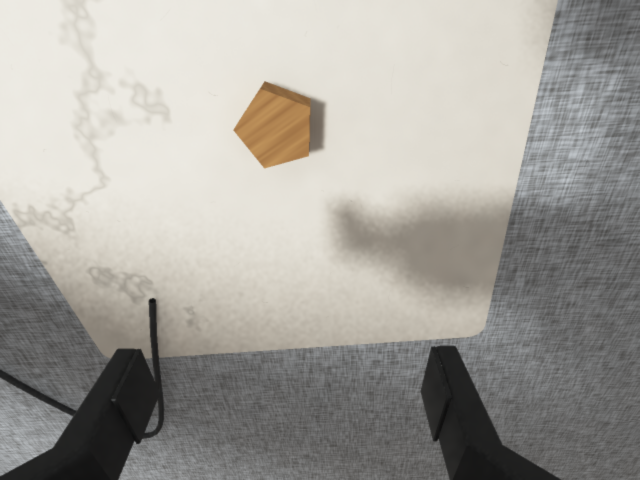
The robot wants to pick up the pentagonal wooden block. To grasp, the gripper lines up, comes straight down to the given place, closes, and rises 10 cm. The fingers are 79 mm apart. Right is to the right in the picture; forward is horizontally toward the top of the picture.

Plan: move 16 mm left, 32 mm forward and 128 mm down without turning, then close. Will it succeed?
Yes.
